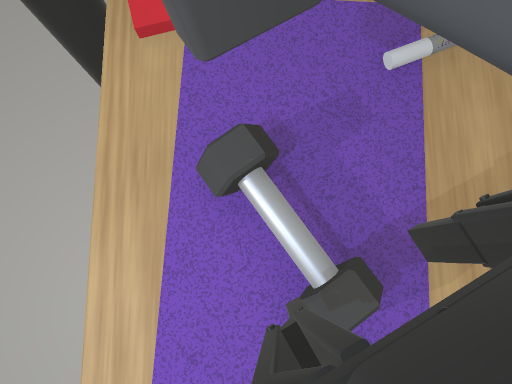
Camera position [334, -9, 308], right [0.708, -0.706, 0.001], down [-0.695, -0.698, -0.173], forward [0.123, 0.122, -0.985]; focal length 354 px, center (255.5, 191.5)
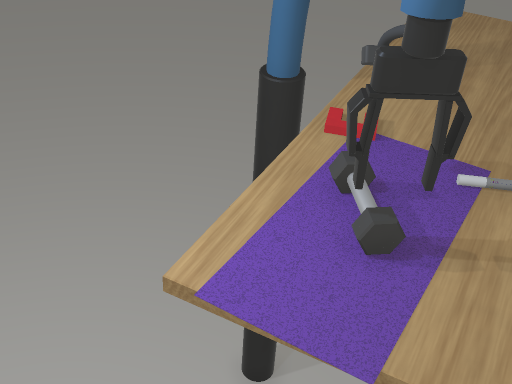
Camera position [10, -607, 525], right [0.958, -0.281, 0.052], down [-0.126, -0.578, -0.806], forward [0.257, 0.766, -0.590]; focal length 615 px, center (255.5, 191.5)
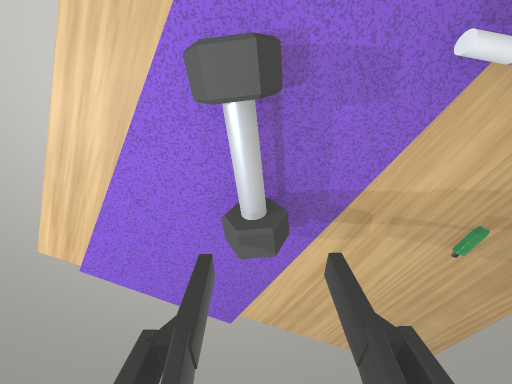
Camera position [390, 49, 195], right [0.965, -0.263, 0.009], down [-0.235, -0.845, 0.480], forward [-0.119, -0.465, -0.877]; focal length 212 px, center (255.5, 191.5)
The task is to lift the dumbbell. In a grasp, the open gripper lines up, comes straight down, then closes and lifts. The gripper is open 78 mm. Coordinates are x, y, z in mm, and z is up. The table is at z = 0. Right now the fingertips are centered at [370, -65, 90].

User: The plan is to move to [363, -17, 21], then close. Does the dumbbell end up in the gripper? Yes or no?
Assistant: Yes

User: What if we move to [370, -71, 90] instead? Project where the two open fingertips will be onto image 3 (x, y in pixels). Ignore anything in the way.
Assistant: [216, 271] and [327, 270]

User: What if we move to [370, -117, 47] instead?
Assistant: [239, 267] and [318, 266]

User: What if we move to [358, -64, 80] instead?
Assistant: [201, 257] and [306, 256]

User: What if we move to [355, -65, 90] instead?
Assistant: [193, 270] and [304, 268]
